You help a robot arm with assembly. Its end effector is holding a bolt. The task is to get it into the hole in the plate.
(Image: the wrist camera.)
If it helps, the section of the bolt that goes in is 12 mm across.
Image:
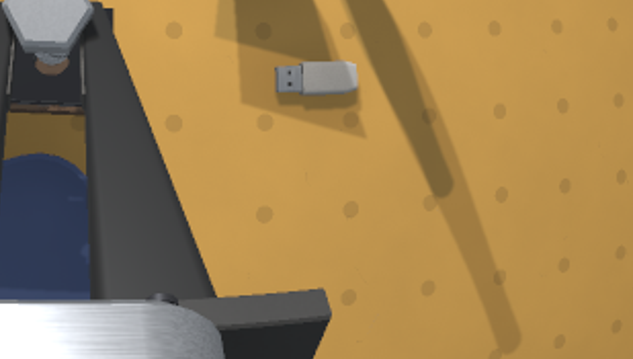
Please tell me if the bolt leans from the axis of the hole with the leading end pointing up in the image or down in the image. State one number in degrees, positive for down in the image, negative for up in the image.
0
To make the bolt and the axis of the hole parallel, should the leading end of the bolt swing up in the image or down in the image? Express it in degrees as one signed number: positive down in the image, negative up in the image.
0
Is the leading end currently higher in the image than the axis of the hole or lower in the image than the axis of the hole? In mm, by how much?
0 mm
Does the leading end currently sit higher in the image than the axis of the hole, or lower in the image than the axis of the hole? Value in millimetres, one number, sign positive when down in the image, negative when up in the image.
0
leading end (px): [52, 47]
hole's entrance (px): [51, 56]
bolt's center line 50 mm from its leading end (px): [49, 20]
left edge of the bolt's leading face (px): [34, 47]
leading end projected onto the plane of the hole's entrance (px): [53, 55]
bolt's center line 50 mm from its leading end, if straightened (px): [48, 21]
